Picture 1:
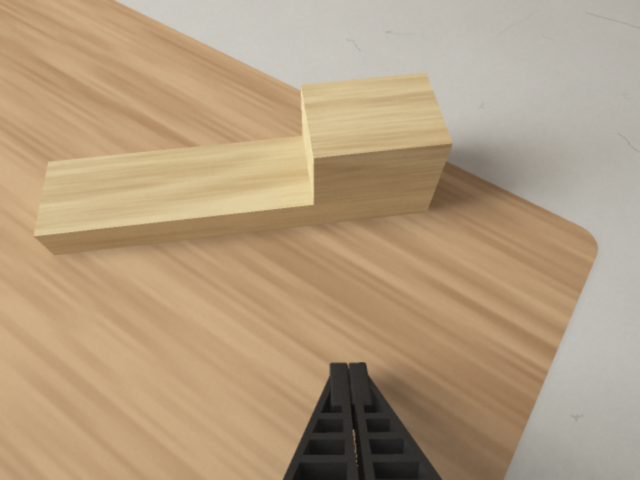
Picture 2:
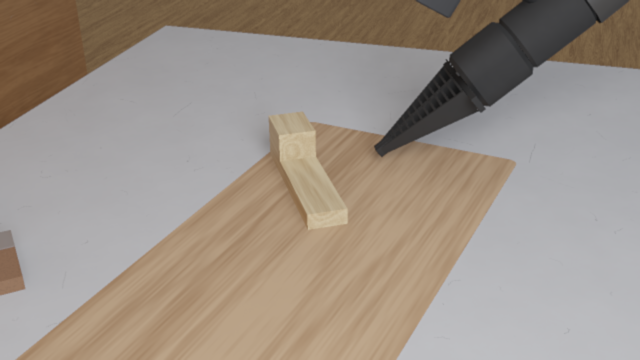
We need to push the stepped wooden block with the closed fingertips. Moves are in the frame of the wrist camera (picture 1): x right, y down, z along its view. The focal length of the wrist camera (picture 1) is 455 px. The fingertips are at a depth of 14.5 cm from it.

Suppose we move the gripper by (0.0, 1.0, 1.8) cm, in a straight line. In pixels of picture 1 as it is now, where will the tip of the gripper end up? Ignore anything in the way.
(344, 388)

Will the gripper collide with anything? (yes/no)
yes

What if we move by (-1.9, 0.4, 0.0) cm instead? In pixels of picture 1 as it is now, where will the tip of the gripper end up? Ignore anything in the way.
(289, 387)

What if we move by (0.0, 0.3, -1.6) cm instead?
(351, 402)
